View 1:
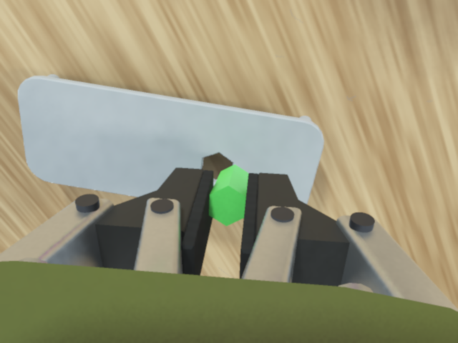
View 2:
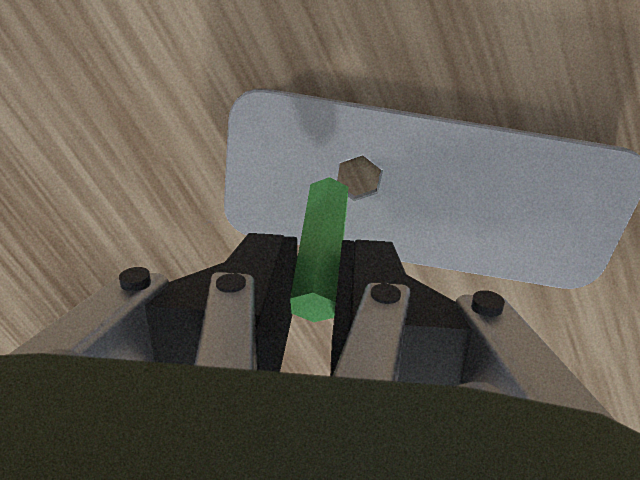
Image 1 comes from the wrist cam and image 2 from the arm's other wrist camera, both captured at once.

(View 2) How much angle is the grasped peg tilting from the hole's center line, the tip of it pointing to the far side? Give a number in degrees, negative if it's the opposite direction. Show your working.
If it were straight, the grasped peg would be seen about 24° from end-on
It's seen about 43° from end-on
Its back end leans 43 - 24 = 19° to the far side, so its tip points to the near side
Answer: -19
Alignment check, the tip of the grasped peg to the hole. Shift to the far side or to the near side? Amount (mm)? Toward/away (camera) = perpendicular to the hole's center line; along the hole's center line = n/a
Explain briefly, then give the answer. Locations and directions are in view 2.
View 2: tip at [329, 193], hole at [358, 178]
View 1: tip at [234, 179], hole at [216, 168]
Let g be the gap along the axis, d the offset away from view 2's camera, and s the offset to the right in view 2
s ≈ -6.2 mm
In view 2 it looks 3.7 mm out along the axis: 0.38 g + 0.92 d + 0.06 s = 3.7
In view 1 it looks 2.1 mm out along the axis: 0.49 g - 0.86 d + 0.13 s = 2.1
Solving: g = 7.9 mm, d = 1.1 mm
Answer: 1.1 mm to the near side
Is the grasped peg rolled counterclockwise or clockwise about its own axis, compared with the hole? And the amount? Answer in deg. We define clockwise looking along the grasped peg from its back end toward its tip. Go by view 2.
7° counterclockwise
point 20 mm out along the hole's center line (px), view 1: [208, 202]
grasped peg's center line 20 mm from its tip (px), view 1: [230, 195]
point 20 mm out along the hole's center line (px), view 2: [356, 216]
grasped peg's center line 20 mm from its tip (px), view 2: [319, 263]
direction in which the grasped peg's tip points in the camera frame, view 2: [0.11, -0.74, 0.66]
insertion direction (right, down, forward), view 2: [0.09, -0.49, 0.87]
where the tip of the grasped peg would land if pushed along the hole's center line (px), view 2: [331, 179]
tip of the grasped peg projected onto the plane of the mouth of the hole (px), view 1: [236, 167]
